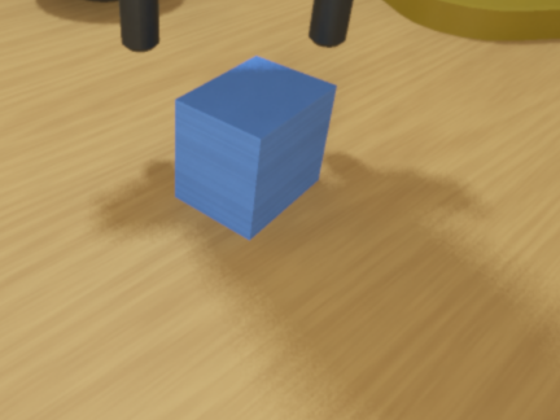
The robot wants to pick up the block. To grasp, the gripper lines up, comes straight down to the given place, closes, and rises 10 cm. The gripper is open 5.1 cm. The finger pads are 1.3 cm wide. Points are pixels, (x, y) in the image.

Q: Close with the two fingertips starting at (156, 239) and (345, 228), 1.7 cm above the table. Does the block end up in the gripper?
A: No.
